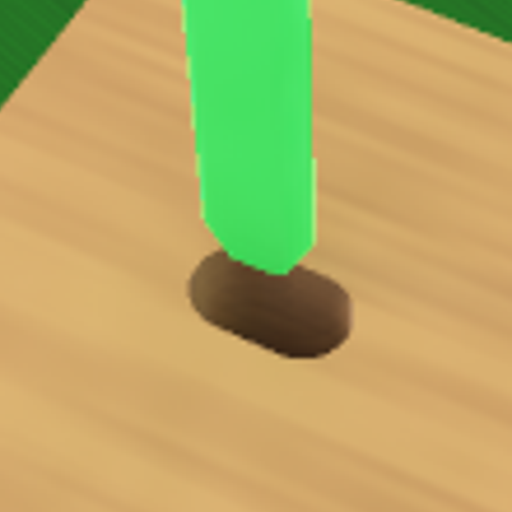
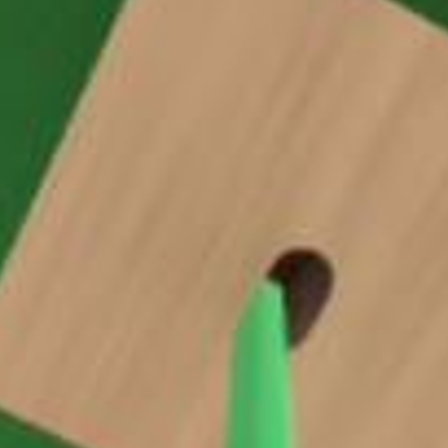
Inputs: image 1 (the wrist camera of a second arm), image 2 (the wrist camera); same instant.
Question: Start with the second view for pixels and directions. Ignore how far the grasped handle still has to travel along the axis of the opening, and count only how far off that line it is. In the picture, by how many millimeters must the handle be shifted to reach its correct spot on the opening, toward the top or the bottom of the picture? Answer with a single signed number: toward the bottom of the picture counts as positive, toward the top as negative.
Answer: -1.0 mm

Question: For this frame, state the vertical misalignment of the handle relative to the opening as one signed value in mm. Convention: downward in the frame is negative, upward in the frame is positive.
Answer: -1.0 mm

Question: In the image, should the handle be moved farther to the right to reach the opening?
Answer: Yes

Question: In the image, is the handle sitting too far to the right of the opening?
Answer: No

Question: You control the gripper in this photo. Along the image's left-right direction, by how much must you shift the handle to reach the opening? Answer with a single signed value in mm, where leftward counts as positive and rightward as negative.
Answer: -4.2 mm
